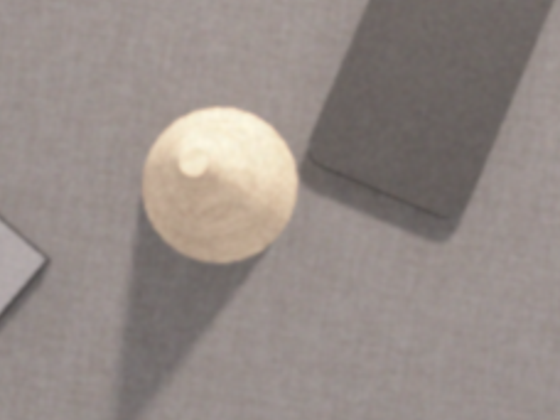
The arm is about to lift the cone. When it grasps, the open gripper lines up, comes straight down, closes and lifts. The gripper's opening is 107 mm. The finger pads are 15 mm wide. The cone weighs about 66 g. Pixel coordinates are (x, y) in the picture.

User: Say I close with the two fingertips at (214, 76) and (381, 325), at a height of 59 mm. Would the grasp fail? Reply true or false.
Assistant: true
